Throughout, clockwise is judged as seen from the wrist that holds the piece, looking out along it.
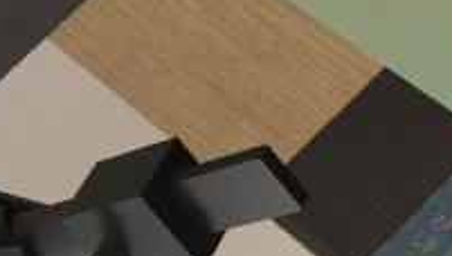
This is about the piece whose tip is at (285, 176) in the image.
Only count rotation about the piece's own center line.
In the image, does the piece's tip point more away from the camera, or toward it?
Toward
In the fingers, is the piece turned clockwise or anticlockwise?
Clockwise
